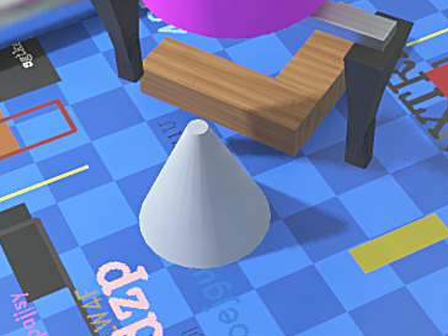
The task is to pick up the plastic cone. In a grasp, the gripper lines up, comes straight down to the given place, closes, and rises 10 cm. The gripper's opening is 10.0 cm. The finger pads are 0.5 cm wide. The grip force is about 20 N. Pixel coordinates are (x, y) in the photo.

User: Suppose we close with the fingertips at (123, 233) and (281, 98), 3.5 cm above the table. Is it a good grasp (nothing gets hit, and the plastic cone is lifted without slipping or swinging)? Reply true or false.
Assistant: true
